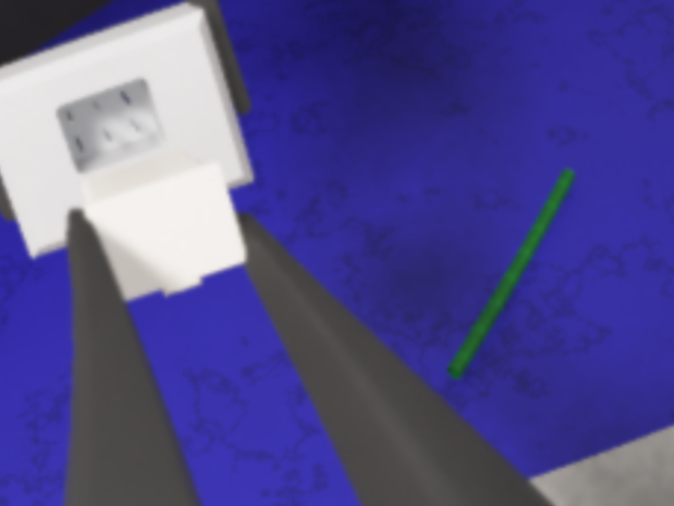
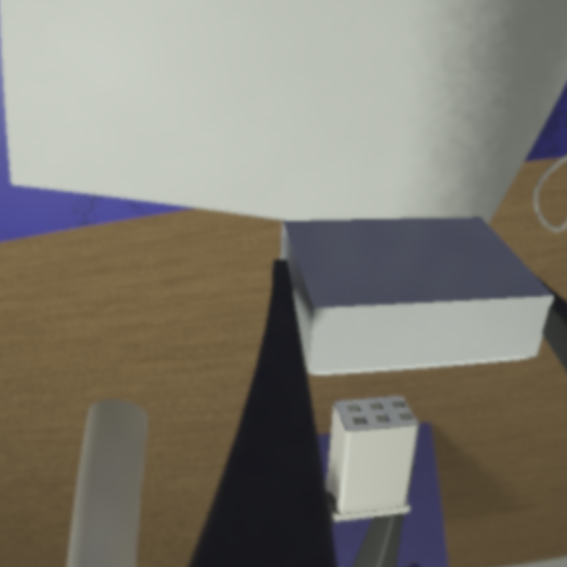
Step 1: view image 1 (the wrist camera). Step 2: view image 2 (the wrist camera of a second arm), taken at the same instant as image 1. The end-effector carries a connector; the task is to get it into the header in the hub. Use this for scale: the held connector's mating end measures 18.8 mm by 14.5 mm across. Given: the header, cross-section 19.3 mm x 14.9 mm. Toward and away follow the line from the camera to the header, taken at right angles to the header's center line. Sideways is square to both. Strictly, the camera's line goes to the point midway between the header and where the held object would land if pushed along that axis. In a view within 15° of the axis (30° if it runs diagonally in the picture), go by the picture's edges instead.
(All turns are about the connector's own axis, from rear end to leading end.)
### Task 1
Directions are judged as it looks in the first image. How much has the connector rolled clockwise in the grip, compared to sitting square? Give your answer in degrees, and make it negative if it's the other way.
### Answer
-20.9
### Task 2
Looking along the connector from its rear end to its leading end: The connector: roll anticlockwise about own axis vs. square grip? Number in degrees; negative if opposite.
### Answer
20.9
